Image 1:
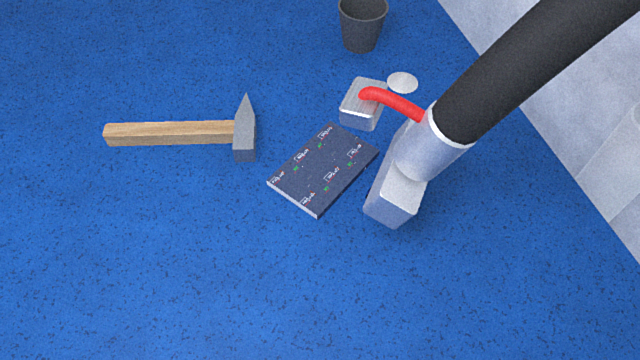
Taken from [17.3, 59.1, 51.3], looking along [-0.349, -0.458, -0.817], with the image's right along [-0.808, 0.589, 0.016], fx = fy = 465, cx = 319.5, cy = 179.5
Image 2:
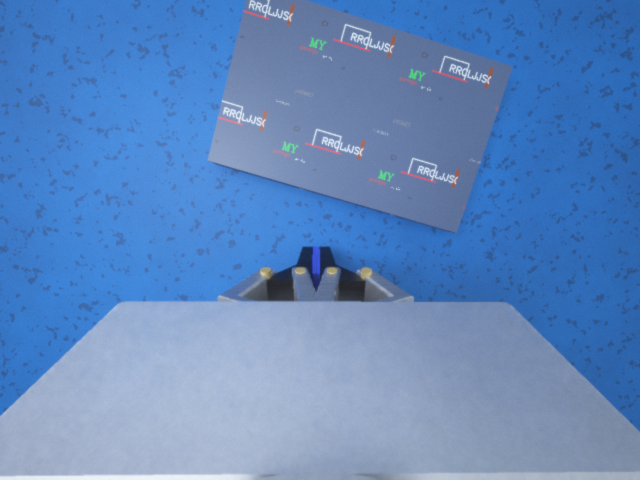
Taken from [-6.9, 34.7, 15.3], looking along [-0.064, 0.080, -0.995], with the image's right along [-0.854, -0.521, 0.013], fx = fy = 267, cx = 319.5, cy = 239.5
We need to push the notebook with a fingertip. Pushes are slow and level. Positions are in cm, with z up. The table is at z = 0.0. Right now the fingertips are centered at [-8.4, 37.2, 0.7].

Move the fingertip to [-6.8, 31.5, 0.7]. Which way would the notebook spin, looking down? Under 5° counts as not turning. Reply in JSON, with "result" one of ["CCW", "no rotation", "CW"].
{"result": "no rotation"}

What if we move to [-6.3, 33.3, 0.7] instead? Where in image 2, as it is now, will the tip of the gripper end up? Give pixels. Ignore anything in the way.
[321, 184]

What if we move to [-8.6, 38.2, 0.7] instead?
[310, 282]

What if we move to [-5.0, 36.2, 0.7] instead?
[271, 218]

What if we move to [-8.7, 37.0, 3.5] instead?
[324, 277]
